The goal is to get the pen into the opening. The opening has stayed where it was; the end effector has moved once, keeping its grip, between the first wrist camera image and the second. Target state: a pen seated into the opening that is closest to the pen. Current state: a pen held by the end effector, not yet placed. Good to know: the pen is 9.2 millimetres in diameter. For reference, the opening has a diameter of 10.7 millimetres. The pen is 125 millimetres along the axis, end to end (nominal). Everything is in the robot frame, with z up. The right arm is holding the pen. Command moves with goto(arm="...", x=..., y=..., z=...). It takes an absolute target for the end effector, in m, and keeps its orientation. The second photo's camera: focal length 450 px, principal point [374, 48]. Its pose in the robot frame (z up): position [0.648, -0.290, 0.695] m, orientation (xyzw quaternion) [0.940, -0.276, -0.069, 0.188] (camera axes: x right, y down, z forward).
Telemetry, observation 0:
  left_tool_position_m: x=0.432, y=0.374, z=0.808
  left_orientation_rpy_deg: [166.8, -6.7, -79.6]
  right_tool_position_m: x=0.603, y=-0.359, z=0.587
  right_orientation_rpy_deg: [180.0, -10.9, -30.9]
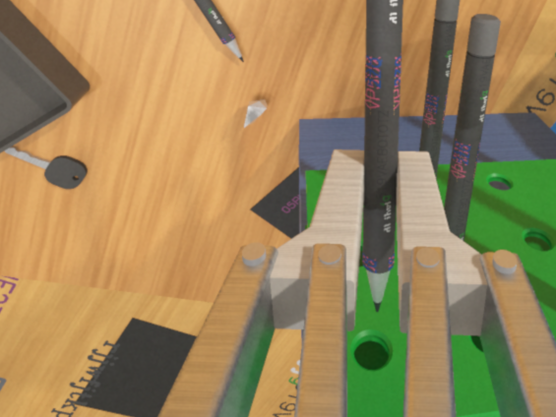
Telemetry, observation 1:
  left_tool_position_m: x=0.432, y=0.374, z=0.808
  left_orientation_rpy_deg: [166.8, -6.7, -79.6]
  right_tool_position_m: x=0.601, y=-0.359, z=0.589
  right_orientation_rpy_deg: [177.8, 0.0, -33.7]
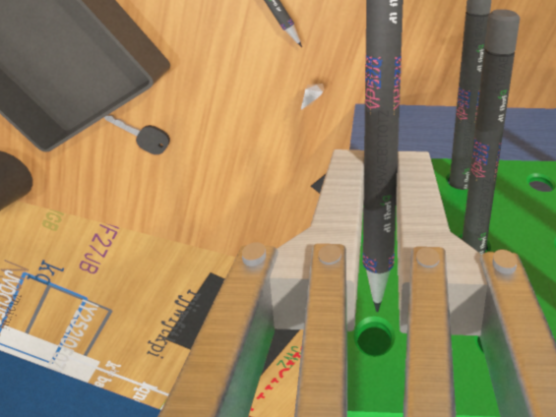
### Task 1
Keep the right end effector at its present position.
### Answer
goto(arm="right", x=0.601, y=-0.359, z=0.589)

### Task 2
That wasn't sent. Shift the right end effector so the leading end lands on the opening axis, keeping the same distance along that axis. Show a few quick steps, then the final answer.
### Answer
Now at x=0.601, y=-0.359, z=0.589
Move by x=-0.001, y=0.000, z=0.001
x: 0.601 - 0.001 = 0.600
y: -0.359 + 0.000 = -0.359
z: 0.589 + 0.001 = 0.590
=> goto(arm="right", x=0.600, y=-0.359, z=0.590)
